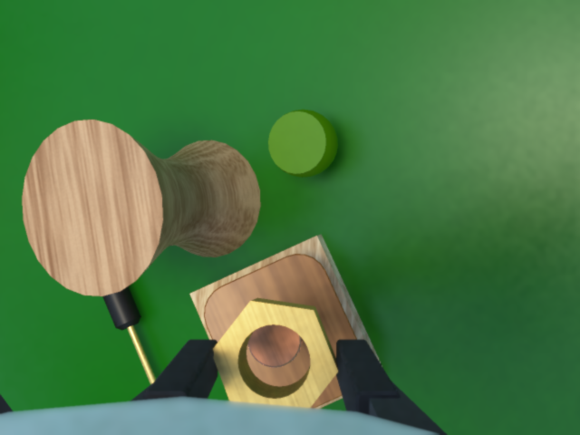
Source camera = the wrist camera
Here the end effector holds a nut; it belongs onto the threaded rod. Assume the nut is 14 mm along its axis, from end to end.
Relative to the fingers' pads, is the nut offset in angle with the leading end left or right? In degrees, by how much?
right, 4°

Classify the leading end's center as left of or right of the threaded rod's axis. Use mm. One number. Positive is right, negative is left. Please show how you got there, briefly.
Leading end at (279, 352), threaded rod at (274, 340)
Gap along the axis ≈ 18.7 mm
Pushed straight on, it lands at (282, 343)
Its miss has a component of 8.7 px right
Scale that way ≈ 3.51 px/mm
Offset = 8.7 / 3.51 = 2.5 mm
=> 2.5

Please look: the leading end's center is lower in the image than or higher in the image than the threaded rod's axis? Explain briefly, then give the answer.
Leading end at (279, 352), threaded rod at (274, 340)
Gap along the axis ≈ 18.7 mm
Pushed straight on, it lands at (282, 343)
Its miss has a component of 3.3 px down in the image
Scale that way ≈ 3.57 px/mm
Offset = 3.3 / 3.57 = 0.9 mm
=> lower

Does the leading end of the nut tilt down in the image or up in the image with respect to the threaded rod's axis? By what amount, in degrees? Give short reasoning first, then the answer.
Leading end at (279, 352)
10 mm back along its center line: (275, 358)
If it were straight, that would be at (276, 358)
The difference has a component of 0.3 px down in the image
At about 4.33 px/mm, that's 0.3 / 4.33 = 0.1 mm
Its rear end leans asin(0.1 / 10) = 1° that way, so its leading end points up in the image
=> up, 1°

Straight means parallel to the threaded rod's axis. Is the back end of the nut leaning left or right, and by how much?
Left, 2°

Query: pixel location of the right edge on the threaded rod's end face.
(299, 340)

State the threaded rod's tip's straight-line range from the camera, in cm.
16.8 cm

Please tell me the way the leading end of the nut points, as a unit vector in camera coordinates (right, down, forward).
[0.07, 0.09, 0.99]

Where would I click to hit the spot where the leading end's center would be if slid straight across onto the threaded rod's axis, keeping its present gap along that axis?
(269, 348)

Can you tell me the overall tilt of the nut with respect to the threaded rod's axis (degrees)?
2°
